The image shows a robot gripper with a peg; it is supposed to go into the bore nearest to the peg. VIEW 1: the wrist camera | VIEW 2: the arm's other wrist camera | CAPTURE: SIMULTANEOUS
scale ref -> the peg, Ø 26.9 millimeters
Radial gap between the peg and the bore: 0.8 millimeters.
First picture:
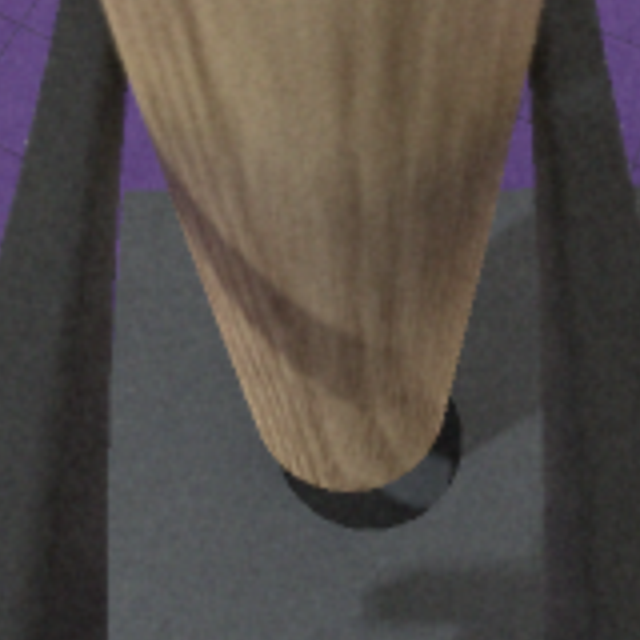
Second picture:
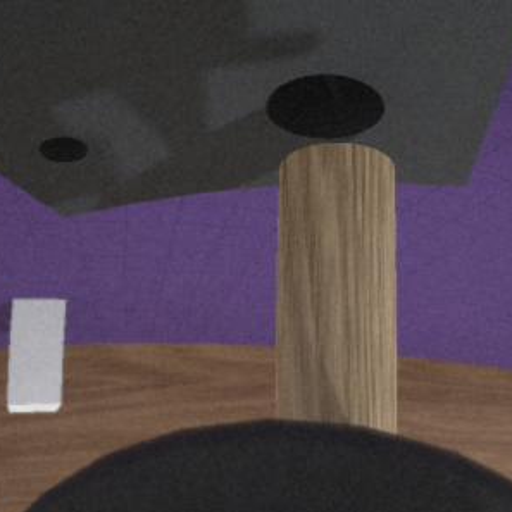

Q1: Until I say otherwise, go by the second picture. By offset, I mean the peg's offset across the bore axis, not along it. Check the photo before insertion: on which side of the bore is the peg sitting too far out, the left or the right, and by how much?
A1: The right, 3.2 mm

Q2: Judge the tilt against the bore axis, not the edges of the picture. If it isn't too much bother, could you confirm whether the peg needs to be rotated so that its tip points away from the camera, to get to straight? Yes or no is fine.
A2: Yes

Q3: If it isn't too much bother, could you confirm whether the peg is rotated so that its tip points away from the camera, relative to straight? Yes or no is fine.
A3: No

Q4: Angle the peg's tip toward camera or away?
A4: away

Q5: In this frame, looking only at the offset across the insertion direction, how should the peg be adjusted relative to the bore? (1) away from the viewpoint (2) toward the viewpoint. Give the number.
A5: 2

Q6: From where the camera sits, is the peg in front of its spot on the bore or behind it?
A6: behind
